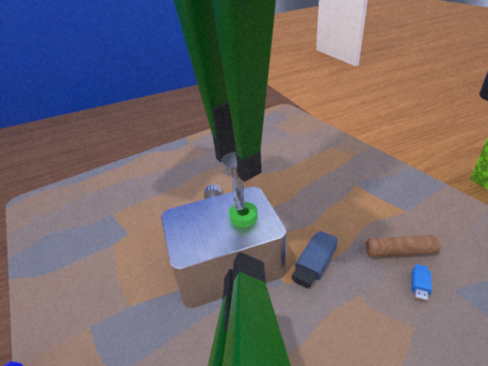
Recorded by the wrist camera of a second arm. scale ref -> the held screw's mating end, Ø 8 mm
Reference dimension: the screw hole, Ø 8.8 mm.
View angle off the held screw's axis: 48.4 deg
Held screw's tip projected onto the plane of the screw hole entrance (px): [240, 211]
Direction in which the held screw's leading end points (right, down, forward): [0.05, 0.79, 0.61]
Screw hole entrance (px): [243, 211]
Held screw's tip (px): [239, 206]
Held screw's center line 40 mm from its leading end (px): [235, 161]
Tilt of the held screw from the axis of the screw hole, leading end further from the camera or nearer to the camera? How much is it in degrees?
Further, 0.2 deg
